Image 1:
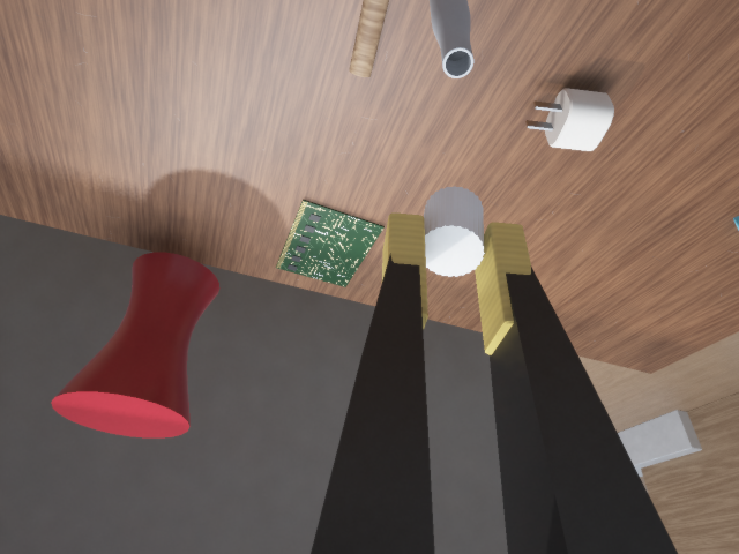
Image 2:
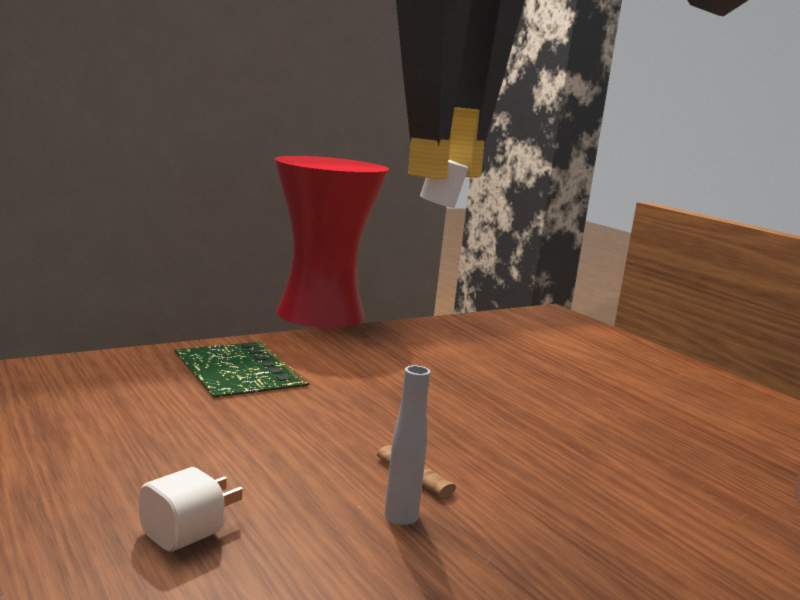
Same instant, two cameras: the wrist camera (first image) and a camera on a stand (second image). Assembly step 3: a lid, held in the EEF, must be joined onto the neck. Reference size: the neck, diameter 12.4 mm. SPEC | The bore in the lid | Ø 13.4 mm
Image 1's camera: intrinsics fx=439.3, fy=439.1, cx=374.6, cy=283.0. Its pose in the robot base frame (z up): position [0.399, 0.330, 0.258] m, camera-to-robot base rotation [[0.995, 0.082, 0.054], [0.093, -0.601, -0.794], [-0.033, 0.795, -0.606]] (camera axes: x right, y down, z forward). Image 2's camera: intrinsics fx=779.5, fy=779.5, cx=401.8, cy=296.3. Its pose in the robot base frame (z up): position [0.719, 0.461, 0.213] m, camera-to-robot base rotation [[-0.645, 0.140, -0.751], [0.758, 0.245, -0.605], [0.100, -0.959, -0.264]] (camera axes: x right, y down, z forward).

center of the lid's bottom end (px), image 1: (453, 211)
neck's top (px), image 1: (458, 63)
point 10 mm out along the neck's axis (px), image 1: (460, 76)
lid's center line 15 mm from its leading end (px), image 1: (451, 242)
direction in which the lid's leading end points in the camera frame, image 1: [0.16, -0.67, 0.72]
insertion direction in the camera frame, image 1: [0.03, -0.80, 0.61]
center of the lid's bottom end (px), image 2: (437, 201)
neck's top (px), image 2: (417, 369)
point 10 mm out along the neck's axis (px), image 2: (419, 350)
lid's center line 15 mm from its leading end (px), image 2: (447, 170)
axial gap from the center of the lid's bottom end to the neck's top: 81.4 mm
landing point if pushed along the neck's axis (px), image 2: (419, 364)
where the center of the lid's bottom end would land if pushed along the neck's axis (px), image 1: (438, 73)
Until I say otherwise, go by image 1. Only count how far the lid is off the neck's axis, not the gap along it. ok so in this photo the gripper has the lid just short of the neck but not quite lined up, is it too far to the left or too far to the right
too far to the left
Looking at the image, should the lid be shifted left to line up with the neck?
No
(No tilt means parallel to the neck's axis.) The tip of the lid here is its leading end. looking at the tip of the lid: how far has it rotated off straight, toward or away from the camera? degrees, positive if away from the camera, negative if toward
+11.6°
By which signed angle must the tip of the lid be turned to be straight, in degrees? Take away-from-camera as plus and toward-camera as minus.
-11.6°
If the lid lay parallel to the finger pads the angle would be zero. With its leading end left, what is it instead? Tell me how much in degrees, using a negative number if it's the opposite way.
-8.5
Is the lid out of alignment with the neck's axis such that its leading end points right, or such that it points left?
right
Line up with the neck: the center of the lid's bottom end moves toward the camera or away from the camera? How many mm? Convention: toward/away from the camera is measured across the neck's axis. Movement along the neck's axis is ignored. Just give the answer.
toward, 2.2 mm
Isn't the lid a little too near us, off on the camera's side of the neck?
No
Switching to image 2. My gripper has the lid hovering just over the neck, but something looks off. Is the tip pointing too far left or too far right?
Too far left.
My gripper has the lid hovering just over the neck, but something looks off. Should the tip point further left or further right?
Further right.
